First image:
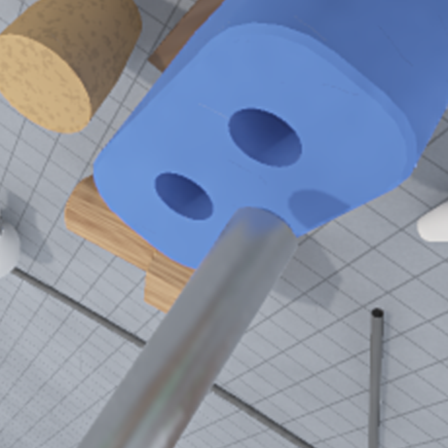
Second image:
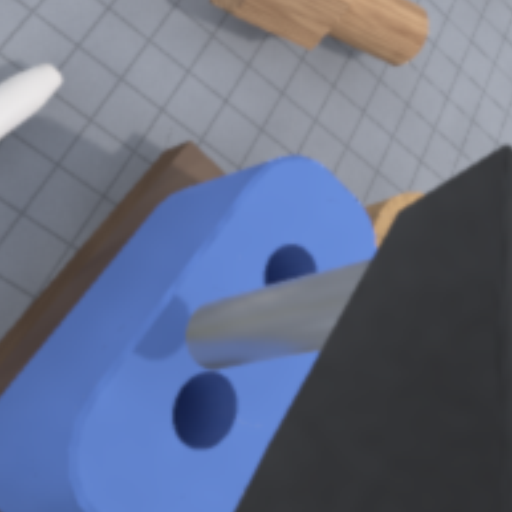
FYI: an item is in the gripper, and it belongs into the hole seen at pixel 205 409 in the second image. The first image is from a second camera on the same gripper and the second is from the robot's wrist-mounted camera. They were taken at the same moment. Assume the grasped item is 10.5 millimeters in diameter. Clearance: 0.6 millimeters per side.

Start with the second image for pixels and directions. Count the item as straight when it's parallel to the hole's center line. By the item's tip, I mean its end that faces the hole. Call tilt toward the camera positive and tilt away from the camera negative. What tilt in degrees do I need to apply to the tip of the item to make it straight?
-2°
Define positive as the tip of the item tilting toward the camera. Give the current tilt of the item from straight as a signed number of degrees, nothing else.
2
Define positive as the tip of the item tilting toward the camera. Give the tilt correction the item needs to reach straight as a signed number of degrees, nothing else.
-2
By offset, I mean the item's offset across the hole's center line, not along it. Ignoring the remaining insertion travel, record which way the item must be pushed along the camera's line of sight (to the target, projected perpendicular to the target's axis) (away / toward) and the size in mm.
Away, 3 mm
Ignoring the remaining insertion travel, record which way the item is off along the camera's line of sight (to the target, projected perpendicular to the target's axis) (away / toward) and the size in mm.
Toward, 3 mm
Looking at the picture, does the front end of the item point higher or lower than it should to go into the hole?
lower
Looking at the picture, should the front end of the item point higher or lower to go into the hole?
higher
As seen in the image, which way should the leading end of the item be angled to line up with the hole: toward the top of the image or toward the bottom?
top
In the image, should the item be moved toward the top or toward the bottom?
Bottom
